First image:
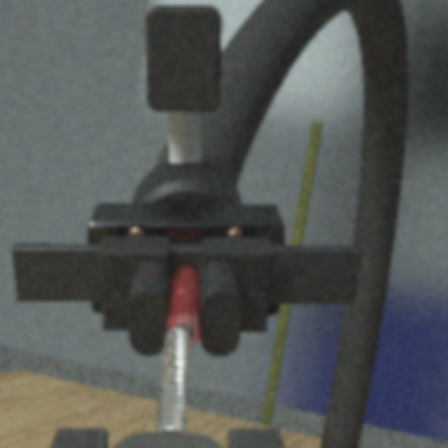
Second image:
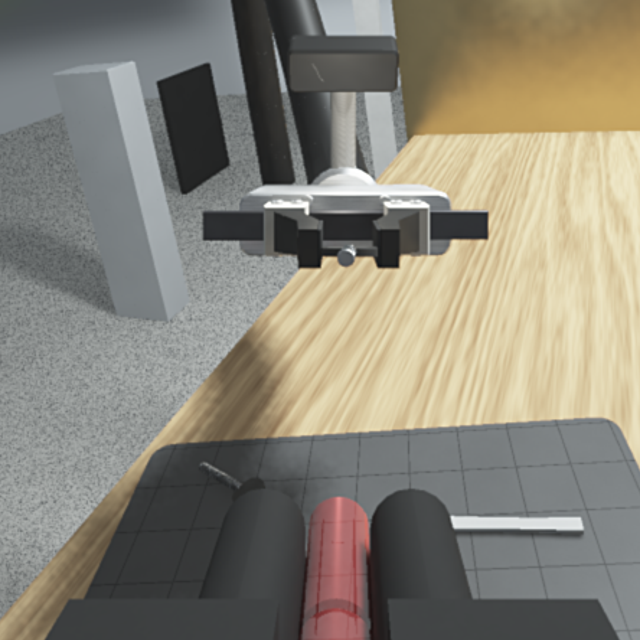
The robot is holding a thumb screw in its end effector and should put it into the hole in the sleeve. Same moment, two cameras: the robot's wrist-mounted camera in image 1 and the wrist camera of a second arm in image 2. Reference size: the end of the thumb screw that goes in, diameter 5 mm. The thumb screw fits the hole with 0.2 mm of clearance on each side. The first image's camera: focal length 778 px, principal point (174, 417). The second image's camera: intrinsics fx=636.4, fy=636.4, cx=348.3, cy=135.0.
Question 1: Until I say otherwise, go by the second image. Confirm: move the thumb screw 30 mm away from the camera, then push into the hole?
No. Swing the thumb screw's tail end 8° toward the camera, pivoting on its tip. Then make that move, and slide it straight in.

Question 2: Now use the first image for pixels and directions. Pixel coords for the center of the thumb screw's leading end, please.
(177, 338)

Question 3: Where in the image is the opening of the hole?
(184, 335)

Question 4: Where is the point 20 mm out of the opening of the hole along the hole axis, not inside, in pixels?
(183, 365)

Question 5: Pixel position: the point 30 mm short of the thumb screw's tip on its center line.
(170, 434)

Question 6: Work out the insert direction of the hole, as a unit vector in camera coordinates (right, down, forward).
[0.02, -0.50, 0.87]

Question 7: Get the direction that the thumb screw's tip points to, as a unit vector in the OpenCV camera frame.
[0.04, -0.61, 0.79]

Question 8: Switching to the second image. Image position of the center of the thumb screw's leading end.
(345, 258)

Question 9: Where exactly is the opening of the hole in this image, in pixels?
(338, 524)

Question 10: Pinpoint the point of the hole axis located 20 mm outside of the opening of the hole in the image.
(340, 461)

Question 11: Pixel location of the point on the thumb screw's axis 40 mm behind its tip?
(349, 251)

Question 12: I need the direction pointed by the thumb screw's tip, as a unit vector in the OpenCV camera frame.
[-0.03, -0.13, -0.99]

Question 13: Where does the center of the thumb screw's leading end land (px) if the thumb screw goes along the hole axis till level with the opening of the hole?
(344, 340)

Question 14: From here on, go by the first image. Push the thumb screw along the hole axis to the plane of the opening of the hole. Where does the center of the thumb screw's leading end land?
(181, 234)
